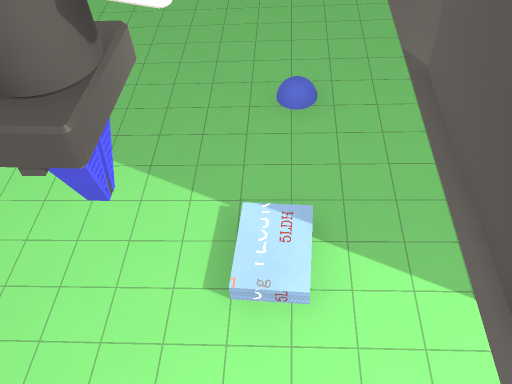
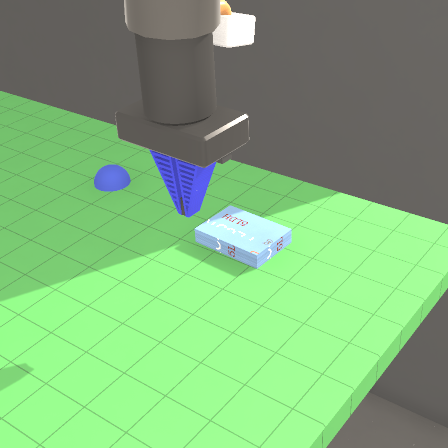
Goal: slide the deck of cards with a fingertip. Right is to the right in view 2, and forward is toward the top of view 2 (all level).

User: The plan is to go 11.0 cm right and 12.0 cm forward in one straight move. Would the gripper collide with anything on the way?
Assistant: No.
